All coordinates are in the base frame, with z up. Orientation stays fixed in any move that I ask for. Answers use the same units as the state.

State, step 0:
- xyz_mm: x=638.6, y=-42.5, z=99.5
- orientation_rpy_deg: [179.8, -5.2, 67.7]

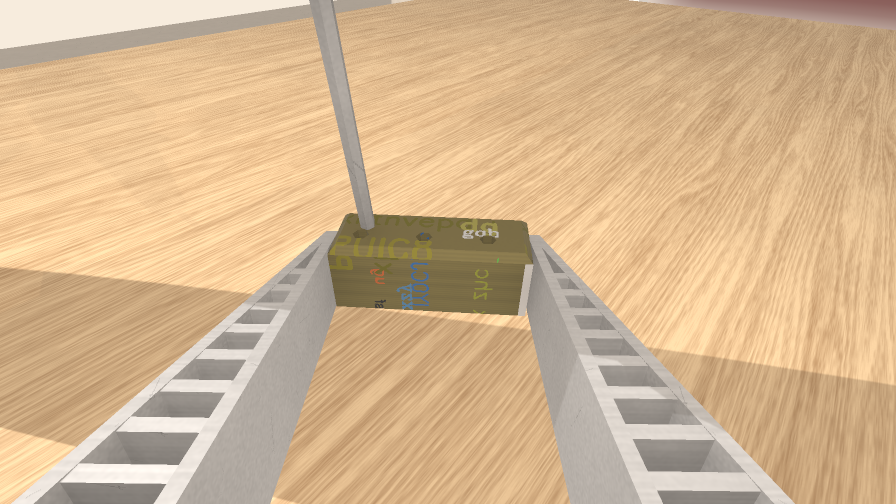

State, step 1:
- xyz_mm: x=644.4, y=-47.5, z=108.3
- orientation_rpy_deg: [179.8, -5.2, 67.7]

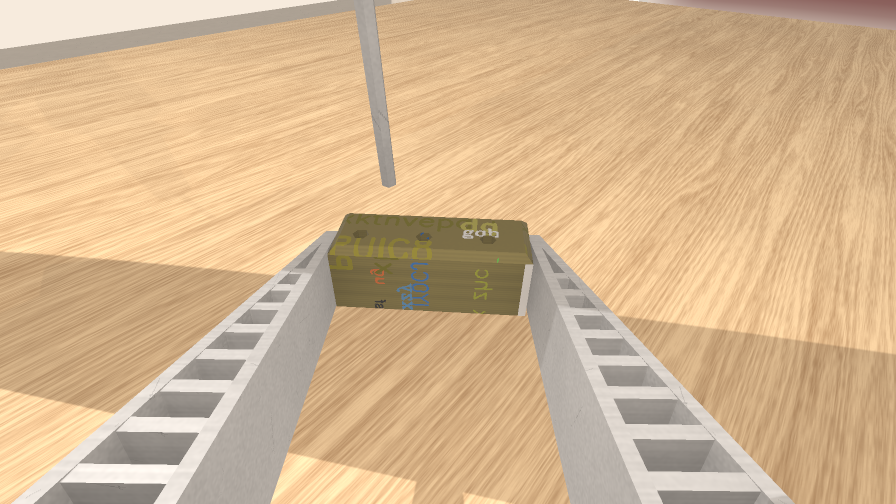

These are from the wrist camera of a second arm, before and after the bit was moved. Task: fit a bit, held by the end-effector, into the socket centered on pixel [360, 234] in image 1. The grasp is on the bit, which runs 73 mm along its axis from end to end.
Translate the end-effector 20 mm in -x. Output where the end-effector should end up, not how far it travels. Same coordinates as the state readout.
x=624.4, y=-47.5, z=108.3
